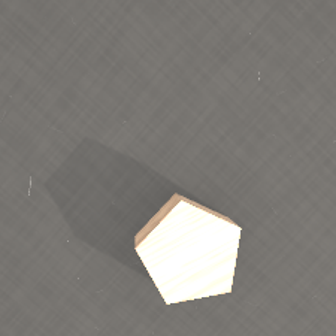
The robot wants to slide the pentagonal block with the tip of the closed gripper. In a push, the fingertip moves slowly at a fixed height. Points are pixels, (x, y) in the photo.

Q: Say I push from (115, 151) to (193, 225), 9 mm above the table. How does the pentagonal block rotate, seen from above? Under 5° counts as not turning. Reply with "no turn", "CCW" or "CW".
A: CW
